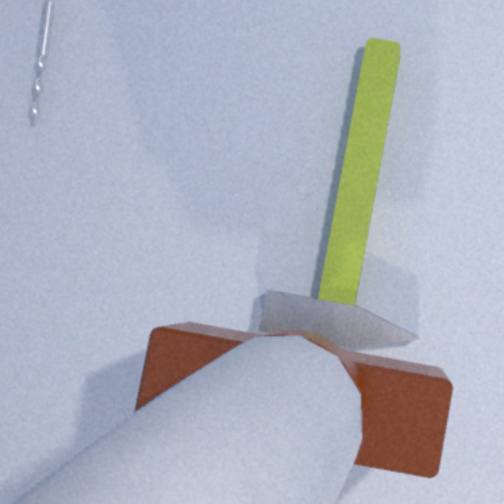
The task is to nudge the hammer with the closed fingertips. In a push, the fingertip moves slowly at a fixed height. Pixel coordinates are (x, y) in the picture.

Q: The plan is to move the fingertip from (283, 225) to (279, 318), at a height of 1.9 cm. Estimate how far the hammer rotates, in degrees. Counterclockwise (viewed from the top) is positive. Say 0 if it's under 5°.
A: 28
